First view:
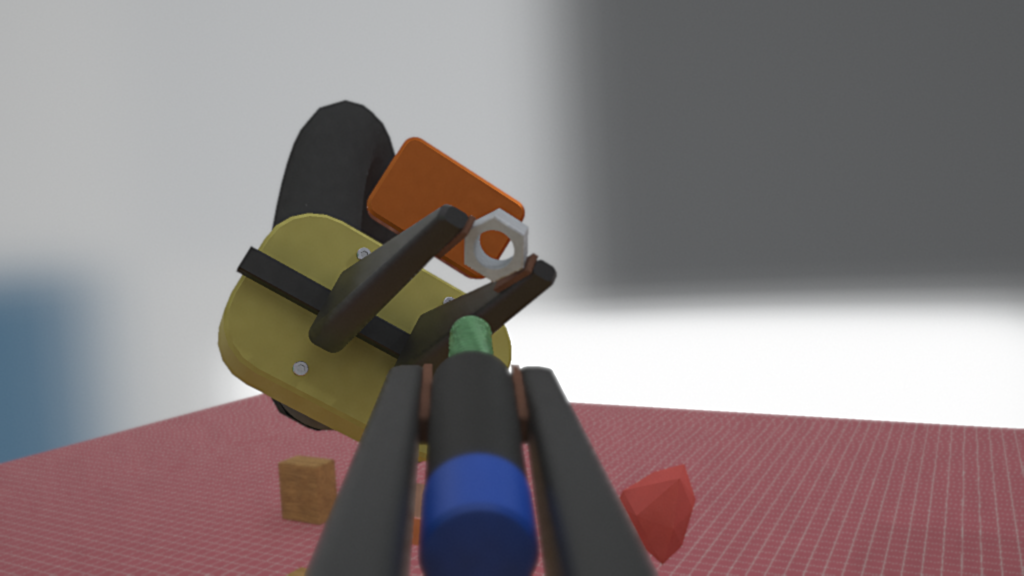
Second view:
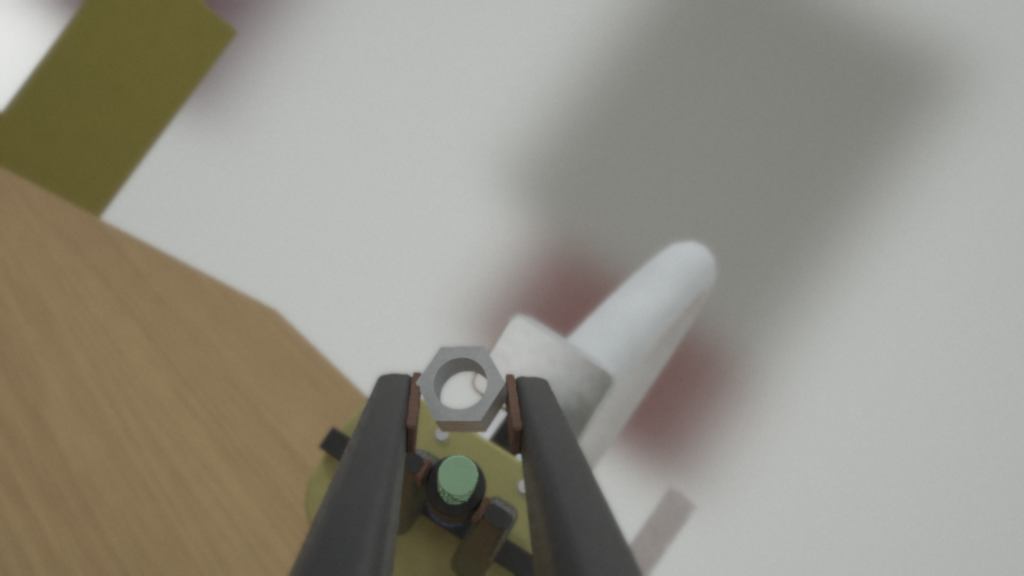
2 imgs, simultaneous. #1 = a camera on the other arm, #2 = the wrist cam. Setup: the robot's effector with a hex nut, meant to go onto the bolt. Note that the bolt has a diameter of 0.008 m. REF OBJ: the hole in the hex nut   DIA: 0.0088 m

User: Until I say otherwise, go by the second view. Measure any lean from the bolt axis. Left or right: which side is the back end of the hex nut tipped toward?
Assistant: Left

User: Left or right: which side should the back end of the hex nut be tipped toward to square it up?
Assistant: Right

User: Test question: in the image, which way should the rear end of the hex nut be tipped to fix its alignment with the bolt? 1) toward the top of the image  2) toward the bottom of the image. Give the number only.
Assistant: 2

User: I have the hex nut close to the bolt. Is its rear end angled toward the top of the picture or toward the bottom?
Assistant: Top

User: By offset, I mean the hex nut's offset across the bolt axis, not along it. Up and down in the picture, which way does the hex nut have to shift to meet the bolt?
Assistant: Down

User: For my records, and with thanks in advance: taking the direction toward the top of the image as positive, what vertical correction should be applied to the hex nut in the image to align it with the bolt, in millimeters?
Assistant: -11 mm

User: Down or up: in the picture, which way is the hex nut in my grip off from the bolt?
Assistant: up

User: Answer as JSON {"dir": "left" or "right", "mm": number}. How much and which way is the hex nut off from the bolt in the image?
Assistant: {"dir": "right", "mm": 1}

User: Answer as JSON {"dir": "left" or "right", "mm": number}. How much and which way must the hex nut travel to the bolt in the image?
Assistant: {"dir": "left", "mm": 1}

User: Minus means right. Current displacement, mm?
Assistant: -1 mm
